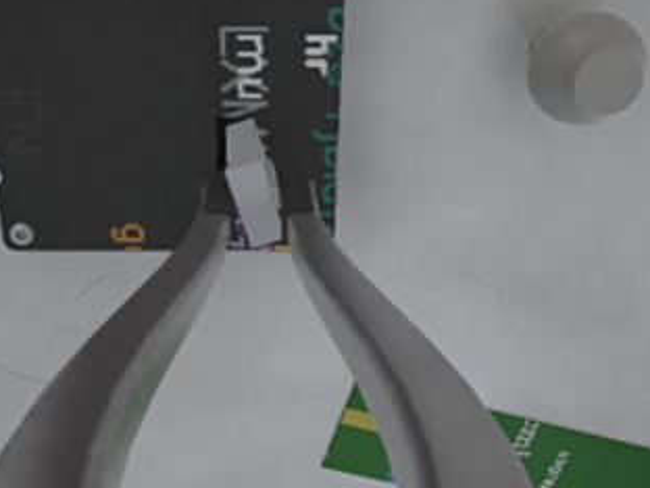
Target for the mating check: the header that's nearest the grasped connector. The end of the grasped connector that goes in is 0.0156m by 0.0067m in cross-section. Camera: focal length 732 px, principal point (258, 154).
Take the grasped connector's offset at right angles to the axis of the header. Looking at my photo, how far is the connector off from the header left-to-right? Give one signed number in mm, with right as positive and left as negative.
+4.5 mm
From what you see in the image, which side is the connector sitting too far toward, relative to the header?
The right
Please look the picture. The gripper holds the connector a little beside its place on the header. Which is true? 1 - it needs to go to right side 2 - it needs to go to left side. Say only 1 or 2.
2
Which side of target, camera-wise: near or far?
Near.
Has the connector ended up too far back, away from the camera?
No
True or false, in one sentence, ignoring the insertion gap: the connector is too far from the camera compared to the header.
False, it is not too far from the camera.
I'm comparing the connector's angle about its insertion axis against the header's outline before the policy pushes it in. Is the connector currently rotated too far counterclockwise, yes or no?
Yes.
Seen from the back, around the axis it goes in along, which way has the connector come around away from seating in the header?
Counterclockwise
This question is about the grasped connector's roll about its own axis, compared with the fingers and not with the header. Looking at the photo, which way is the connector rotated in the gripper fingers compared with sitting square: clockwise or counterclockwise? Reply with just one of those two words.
counterclockwise
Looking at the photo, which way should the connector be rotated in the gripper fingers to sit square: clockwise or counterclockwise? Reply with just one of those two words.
clockwise
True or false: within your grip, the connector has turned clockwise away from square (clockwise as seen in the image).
False
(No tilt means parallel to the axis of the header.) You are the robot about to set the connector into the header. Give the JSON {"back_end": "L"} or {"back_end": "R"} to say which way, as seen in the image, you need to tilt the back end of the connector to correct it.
{"back_end": "L"}
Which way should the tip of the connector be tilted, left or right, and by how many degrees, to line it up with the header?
Right, 3 degrees
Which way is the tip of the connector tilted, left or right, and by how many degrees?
Left, 3 degrees
